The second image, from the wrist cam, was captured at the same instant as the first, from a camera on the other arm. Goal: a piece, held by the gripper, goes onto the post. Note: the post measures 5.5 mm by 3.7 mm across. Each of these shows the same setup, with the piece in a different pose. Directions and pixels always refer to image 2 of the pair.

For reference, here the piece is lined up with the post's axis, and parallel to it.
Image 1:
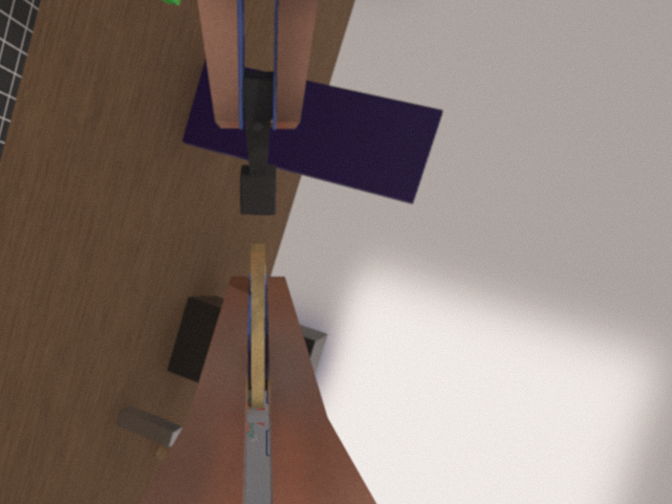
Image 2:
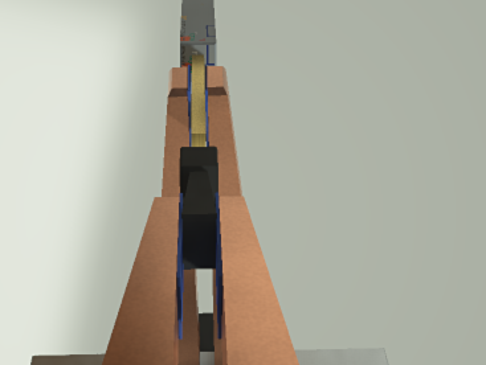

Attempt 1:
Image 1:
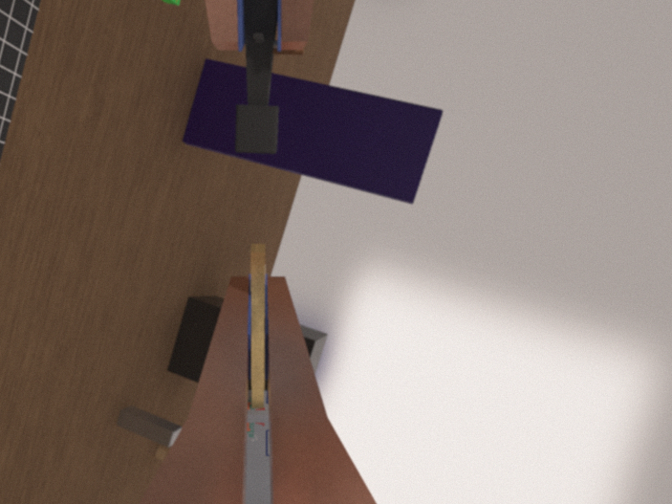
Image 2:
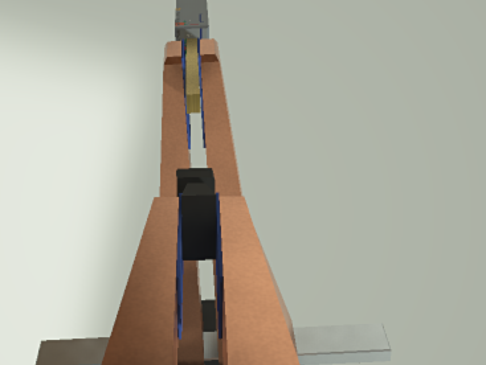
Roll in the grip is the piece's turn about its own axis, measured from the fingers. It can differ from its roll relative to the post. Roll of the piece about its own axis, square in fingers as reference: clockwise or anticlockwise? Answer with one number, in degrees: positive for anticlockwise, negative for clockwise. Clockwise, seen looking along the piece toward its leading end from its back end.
0
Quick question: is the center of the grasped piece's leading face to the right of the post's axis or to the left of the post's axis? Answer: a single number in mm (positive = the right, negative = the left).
0.1
